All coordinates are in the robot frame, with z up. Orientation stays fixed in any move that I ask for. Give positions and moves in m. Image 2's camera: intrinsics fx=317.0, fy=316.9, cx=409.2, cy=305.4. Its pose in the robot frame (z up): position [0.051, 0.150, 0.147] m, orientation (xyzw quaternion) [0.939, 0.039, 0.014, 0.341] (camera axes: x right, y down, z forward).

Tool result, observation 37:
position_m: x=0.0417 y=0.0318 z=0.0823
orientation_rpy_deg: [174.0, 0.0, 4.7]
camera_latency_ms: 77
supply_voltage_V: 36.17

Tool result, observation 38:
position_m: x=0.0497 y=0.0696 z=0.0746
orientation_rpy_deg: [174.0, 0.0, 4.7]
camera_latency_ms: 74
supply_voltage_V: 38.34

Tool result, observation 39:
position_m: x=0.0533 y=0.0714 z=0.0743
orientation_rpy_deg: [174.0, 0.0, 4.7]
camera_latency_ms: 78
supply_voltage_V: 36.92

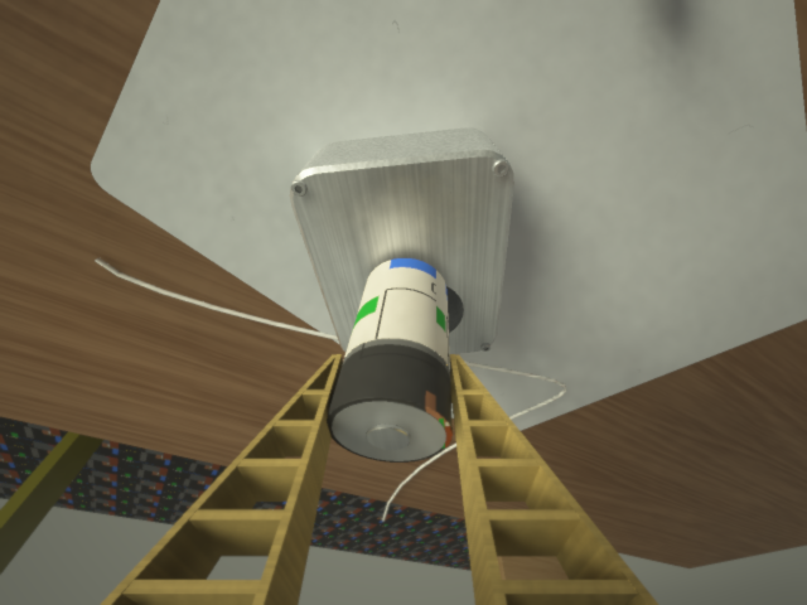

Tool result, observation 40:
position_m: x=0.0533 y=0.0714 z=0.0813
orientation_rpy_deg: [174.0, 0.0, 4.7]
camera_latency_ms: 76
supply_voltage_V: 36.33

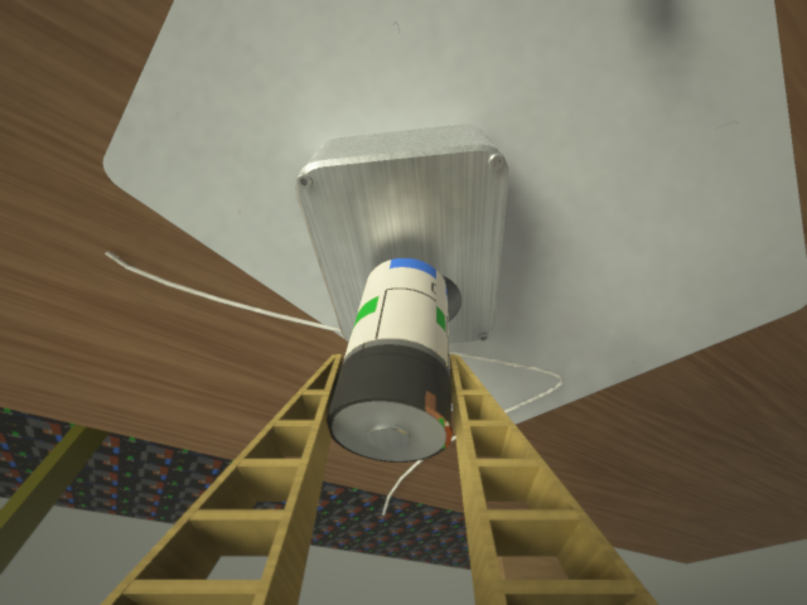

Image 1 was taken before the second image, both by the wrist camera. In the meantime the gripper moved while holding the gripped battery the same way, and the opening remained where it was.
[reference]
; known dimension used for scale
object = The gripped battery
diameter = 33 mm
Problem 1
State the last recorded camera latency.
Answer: 76 ms
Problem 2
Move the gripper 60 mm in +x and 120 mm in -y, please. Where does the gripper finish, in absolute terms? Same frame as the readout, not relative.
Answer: x=0.1133 y=-0.0486 z=0.0813
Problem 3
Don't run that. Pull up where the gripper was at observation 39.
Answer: x=0.0533 y=0.0714 z=0.0743
